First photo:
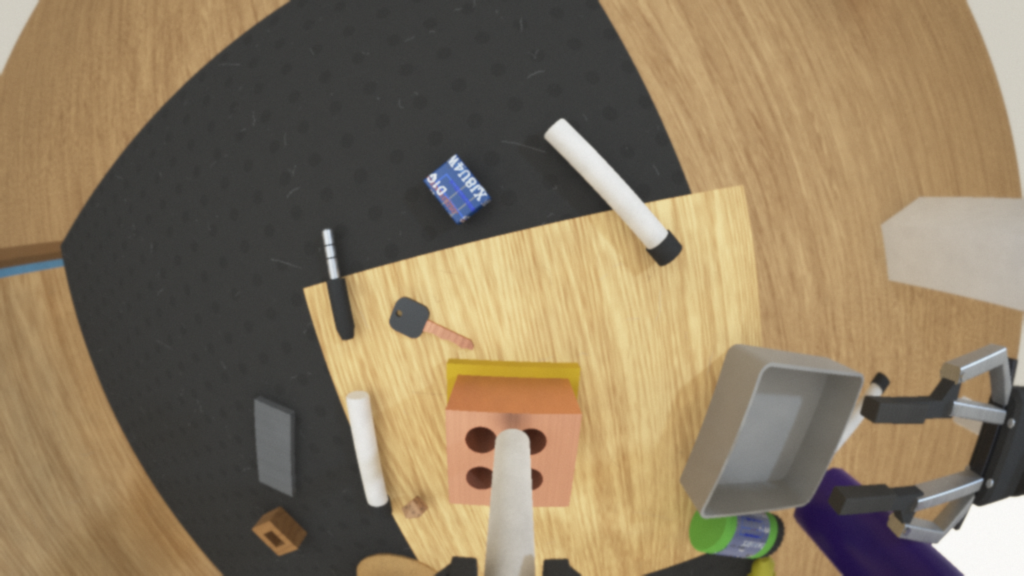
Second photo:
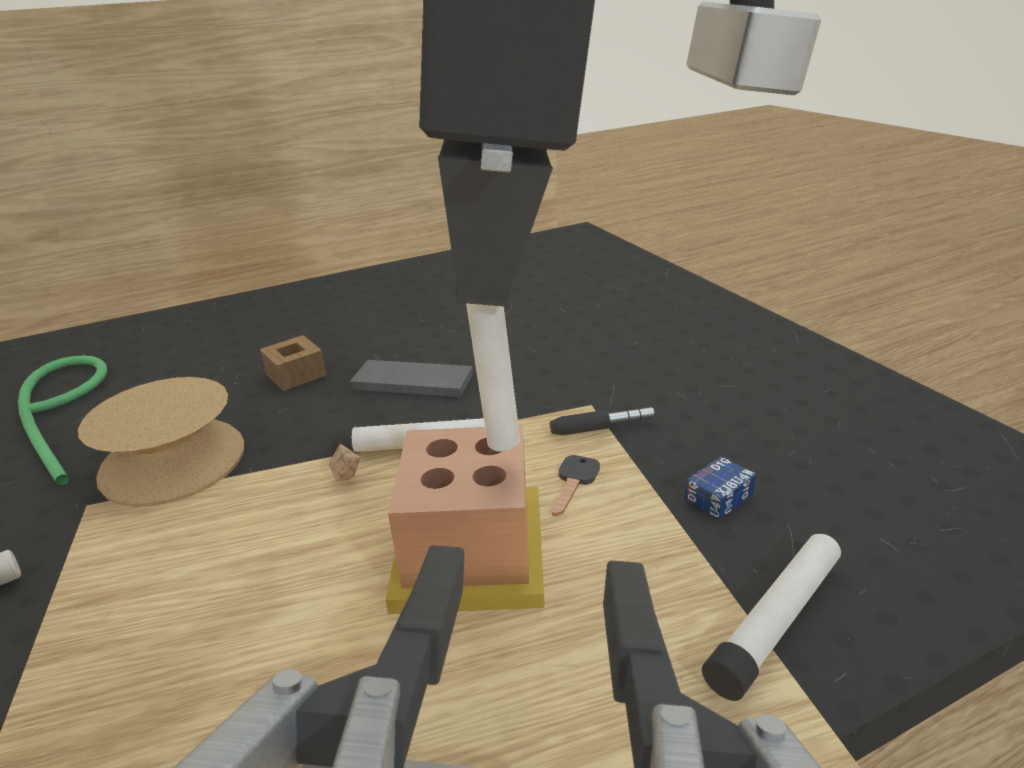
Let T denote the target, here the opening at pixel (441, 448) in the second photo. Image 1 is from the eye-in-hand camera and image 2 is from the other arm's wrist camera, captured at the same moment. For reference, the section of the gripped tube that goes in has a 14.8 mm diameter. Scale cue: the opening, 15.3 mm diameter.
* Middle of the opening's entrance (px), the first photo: [481, 478]
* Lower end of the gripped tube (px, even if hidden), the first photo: [512, 441]
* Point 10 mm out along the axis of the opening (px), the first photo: [479, 490]
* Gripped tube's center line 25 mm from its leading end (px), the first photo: [511, 477]
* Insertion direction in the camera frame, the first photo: [0.00, -0.15, 0.99]
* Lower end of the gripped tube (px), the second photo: [504, 443]
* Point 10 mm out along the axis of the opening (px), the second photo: [439, 430]
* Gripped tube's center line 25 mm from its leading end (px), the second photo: [497, 395]
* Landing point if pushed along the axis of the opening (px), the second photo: [505, 463]
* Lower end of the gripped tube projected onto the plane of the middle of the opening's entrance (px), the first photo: [512, 428]
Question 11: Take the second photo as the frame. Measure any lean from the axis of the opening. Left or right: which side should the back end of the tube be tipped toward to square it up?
Right
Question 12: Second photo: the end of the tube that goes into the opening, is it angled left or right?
right
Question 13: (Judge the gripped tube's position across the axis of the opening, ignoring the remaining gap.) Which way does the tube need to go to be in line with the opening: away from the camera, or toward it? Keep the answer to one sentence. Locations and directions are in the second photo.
It needs to go away from the camera.
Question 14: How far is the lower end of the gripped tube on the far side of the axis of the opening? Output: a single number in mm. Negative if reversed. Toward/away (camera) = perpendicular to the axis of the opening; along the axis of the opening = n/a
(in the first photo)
-31
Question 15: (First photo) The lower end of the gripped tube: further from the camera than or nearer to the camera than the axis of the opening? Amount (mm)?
31 mm nearer
